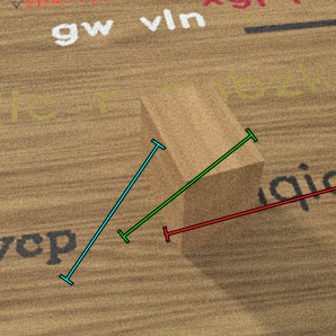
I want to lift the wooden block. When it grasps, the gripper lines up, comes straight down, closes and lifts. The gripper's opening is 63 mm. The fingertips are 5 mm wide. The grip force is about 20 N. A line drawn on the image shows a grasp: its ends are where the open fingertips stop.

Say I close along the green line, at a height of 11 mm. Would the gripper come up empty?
No
